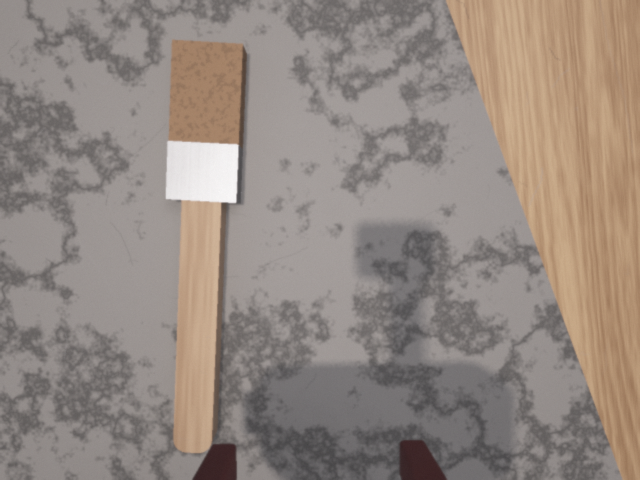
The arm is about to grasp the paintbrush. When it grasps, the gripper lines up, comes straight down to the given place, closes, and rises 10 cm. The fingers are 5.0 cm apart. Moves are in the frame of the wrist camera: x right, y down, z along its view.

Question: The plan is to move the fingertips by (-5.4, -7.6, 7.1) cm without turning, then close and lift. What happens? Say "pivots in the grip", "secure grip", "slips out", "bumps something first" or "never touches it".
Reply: secure grip

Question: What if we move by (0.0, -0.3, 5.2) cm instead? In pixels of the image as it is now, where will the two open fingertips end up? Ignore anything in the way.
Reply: (260, 394) and (377, 392)

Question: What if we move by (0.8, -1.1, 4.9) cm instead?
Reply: (278, 376) and (397, 374)
